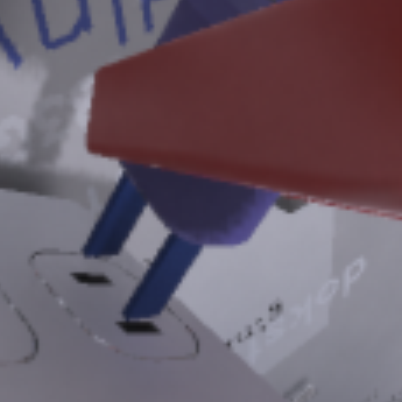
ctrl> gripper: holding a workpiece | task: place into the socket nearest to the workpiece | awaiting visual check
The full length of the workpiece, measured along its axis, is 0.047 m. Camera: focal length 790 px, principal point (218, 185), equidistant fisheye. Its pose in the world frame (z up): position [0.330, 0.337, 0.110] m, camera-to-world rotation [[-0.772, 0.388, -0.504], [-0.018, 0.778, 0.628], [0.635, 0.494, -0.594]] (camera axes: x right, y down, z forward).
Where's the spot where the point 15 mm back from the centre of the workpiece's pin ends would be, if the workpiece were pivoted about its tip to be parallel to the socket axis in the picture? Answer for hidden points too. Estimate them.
(162, 199)
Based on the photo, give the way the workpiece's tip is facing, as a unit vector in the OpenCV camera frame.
[-0.47, 0.75, 0.46]
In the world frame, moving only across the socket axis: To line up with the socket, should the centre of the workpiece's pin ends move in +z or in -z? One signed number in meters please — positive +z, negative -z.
0.0000
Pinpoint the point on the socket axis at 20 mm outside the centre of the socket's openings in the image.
(173, 189)
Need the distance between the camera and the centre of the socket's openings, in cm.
12.1 cm
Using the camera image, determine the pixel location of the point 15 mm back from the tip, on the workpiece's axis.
(161, 211)
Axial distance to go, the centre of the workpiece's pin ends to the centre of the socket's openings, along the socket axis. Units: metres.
0.0032 m
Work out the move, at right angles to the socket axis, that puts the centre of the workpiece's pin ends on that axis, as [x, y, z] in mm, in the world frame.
[-1.0, 0.7, 0.0]
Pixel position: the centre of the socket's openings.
(114, 302)
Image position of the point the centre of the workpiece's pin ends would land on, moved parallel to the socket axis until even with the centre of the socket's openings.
(109, 302)
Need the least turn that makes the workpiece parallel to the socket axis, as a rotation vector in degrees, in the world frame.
[10, -7, -10]
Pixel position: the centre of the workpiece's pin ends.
(118, 285)
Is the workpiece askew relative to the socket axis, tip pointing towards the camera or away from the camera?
away
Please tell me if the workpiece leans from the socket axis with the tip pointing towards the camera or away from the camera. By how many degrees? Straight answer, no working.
15° away
